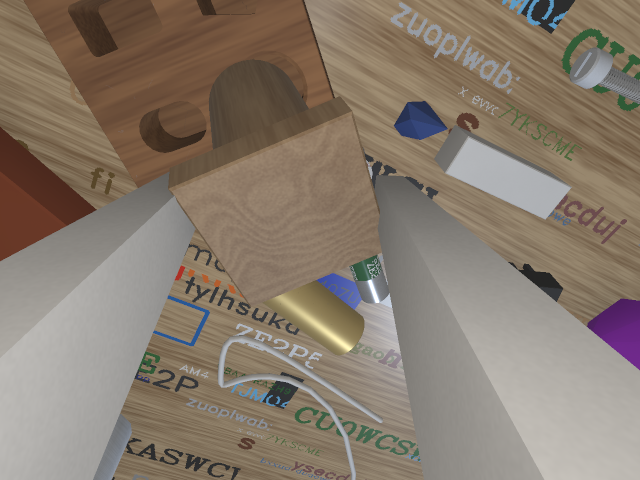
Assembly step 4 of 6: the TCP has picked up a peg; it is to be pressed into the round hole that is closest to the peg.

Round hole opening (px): (270, 91)
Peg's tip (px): (254, 106)
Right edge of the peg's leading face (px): (298, 103)
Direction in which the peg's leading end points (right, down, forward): [-0.24, -0.60, 0.76]
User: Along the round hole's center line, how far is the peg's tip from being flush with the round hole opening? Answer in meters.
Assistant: Can't tell exactly from nearly end-on: probably 0.052 to 0.075 m. A side view would settle it.
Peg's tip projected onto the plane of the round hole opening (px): (270, 81)
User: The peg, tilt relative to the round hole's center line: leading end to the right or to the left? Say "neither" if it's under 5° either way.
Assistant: Left
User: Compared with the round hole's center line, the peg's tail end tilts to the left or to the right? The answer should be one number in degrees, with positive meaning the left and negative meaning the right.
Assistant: -13.7
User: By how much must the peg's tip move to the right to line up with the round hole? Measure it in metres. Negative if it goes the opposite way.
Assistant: 0.000
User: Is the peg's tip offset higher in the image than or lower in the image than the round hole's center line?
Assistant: Higher
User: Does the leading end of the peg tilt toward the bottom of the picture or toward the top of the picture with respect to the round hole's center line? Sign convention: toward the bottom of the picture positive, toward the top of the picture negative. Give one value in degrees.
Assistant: -8.3
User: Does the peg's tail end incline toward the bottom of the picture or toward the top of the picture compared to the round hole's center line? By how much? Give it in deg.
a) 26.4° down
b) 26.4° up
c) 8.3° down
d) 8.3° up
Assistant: c
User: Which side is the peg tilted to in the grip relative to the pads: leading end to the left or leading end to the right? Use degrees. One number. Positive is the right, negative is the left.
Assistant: -14.1
